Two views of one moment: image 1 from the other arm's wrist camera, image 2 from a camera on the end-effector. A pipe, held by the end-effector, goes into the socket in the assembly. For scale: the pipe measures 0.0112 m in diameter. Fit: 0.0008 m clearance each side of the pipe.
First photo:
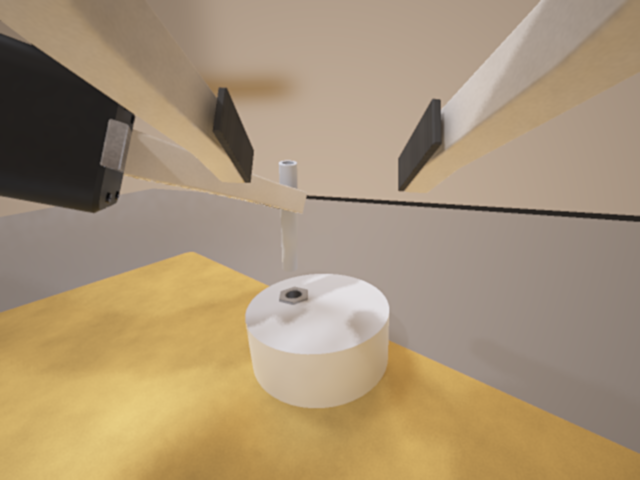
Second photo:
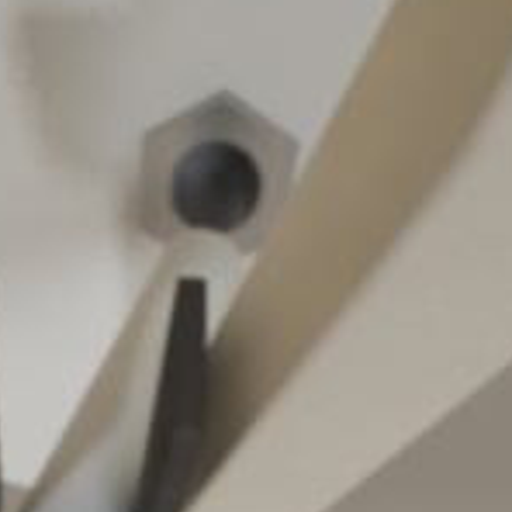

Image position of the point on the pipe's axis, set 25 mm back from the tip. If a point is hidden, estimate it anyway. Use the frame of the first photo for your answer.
x=289, y=237

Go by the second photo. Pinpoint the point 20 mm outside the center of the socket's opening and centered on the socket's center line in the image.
x=203, y=267

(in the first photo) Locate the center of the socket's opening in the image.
x=293, y=293

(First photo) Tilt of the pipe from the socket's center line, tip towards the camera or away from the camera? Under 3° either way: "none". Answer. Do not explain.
away

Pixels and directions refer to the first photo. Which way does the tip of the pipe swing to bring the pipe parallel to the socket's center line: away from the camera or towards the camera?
towards

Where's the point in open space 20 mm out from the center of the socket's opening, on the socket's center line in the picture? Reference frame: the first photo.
x=291, y=270

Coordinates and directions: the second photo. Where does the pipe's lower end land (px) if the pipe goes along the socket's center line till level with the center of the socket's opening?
x=215, y=185

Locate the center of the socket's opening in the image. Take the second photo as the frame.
x=214, y=191

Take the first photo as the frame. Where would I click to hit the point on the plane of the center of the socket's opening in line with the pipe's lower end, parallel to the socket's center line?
x=292, y=294

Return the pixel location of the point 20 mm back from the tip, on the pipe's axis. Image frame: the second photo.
x=158, y=357

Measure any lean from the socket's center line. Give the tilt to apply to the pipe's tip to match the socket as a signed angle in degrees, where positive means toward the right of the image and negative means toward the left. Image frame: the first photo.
+4°

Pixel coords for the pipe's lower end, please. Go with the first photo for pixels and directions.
x=290, y=267

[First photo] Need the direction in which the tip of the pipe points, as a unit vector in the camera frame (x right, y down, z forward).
[-0.03, 0.87, 0.48]

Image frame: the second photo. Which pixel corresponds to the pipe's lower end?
x=201, y=272
